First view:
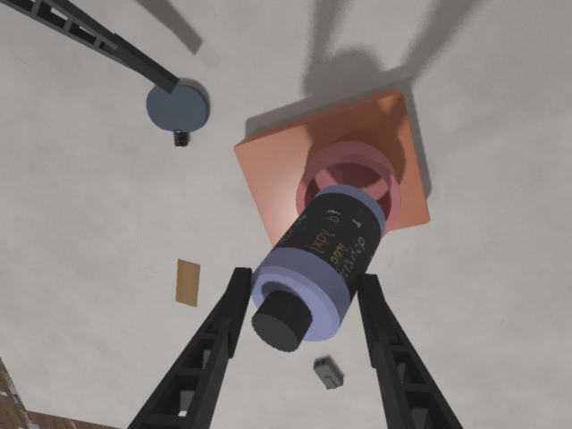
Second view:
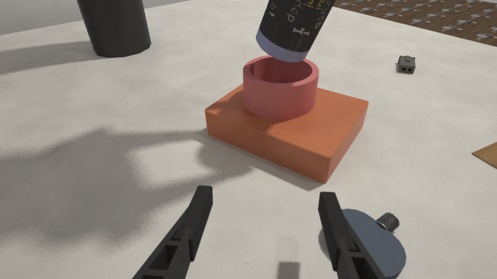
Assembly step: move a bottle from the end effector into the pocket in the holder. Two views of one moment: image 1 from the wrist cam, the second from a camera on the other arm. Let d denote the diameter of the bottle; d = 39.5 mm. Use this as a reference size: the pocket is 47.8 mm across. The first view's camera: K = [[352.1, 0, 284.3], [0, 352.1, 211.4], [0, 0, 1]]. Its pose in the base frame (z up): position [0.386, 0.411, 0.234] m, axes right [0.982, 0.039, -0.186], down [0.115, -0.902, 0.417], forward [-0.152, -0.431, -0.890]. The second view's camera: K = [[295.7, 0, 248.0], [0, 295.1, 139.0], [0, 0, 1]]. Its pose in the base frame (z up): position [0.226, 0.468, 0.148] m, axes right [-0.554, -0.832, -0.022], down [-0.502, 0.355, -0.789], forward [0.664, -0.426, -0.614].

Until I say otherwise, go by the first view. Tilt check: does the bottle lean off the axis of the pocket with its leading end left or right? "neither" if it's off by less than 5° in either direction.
Right

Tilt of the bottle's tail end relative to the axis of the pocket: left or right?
Left

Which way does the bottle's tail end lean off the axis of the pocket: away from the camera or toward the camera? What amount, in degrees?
Away, 11°

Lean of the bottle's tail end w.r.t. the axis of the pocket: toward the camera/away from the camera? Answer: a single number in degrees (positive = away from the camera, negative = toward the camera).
+11

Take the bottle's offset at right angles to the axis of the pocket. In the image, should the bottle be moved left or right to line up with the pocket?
Left
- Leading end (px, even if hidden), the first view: [348, 216]
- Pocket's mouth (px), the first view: [346, 203]
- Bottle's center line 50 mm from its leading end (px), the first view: [306, 281]
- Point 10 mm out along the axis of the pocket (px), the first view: [346, 211]
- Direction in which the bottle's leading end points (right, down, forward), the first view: [0.47, -0.54, 0.70]
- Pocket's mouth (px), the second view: [280, 68]
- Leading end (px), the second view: [280, 48]
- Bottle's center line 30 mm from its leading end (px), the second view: [297, 8]
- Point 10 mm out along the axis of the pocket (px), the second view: [281, 56]
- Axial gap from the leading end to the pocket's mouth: 16 mm
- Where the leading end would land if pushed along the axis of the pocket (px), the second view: [279, 68]
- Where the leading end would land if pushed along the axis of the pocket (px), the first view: [349, 203]

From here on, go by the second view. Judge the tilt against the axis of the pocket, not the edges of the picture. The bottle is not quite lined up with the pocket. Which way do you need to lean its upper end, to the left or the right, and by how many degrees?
To the left, 20°

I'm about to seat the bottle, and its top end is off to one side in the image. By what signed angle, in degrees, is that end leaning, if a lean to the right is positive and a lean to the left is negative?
20°
